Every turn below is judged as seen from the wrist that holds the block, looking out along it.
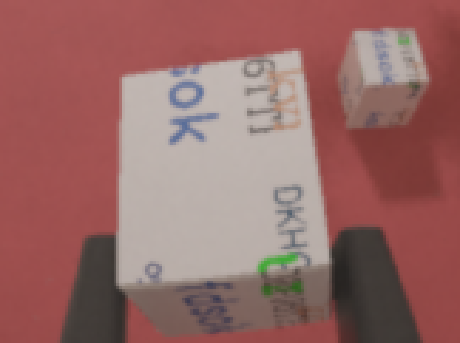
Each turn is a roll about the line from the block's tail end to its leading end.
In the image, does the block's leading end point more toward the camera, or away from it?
Away
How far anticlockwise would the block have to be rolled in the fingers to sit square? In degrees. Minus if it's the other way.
-13
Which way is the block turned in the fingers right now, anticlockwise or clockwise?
Anticlockwise
